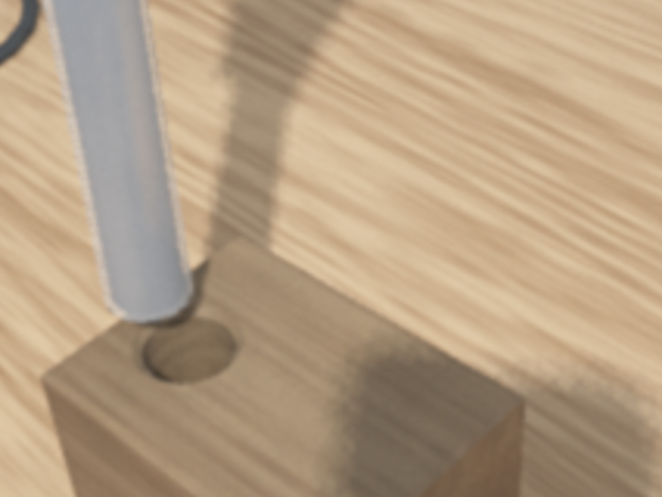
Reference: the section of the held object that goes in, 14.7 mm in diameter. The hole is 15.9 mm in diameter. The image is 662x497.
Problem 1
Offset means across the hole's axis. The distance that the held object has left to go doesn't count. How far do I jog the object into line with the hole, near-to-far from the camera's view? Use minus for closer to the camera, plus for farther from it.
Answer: -6.5 mm

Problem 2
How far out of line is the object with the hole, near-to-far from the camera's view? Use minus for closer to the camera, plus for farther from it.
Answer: +6.5 mm

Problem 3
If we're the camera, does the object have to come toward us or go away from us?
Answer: toward us

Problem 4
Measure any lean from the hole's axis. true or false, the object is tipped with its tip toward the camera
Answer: true

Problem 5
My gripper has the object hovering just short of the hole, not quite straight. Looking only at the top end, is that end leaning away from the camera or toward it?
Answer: Away from the camera.

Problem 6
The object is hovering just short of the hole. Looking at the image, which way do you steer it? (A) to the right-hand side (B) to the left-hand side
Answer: A
